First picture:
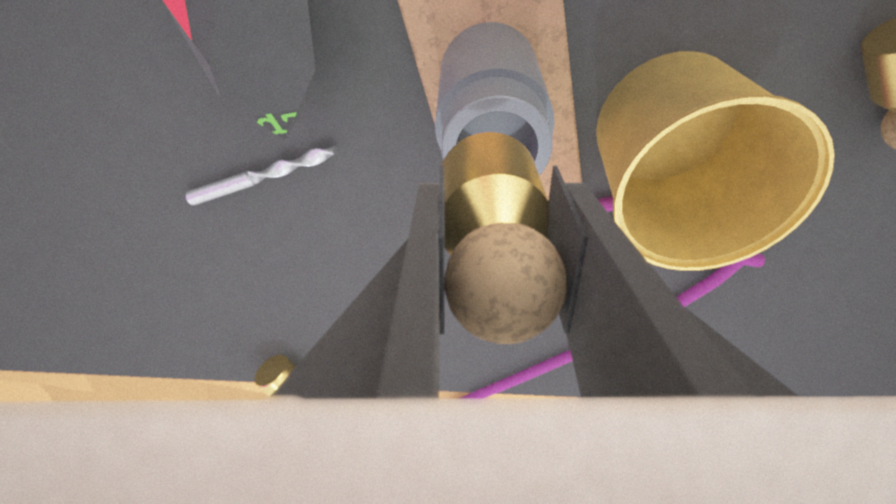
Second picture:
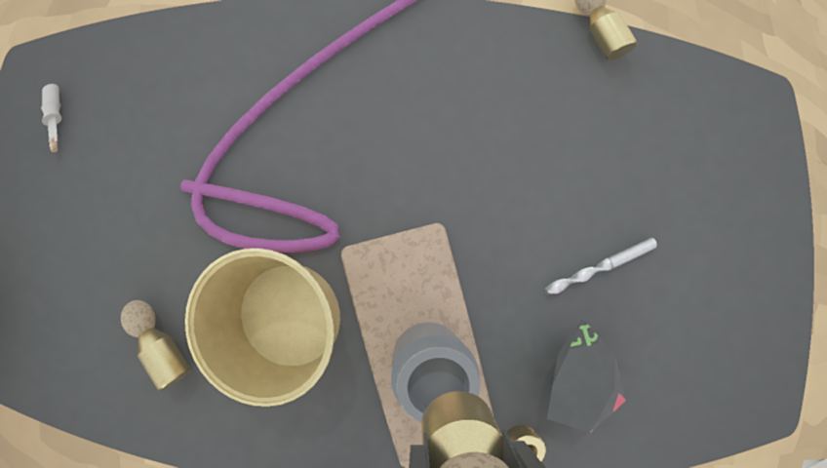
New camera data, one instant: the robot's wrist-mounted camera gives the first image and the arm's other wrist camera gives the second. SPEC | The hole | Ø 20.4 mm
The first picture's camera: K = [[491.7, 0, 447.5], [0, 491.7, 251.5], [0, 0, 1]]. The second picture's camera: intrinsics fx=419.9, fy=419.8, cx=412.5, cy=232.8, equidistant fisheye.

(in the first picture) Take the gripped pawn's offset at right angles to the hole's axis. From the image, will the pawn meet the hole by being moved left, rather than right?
No

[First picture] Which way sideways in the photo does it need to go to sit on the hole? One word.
right

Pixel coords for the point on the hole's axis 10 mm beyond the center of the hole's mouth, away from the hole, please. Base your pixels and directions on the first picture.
[498, 171]

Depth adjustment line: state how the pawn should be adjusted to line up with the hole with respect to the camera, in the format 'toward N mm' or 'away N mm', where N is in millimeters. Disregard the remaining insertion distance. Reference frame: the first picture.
away 5 mm

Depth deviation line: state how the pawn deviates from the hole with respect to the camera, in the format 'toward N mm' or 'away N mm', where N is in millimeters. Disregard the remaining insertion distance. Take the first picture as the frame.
toward 5 mm

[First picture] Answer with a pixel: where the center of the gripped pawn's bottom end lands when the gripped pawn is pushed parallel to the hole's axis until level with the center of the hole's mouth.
[484, 131]

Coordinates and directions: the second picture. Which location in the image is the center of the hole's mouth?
[438, 387]

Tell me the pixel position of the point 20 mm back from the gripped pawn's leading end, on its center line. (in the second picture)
[465, 458]

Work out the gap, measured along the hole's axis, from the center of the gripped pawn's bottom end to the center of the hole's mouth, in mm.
21 mm

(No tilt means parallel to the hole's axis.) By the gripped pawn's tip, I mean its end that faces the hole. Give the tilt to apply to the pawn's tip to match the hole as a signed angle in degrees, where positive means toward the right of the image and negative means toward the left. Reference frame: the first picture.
+2.5°

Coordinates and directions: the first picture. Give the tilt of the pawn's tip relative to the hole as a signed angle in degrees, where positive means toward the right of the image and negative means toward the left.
-2.5°

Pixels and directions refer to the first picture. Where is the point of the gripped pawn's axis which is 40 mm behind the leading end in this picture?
[508, 304]

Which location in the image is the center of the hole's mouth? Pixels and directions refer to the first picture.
[496, 150]

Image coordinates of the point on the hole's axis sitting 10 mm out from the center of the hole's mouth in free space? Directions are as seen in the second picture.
[441, 396]

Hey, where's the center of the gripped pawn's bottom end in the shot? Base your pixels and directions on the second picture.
[457, 423]

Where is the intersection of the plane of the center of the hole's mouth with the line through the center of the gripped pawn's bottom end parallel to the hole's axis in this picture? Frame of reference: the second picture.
[448, 401]

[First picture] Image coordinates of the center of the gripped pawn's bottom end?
[487, 177]

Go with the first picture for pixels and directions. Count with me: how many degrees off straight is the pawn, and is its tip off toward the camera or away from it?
5.1 degrees, away from the camera.
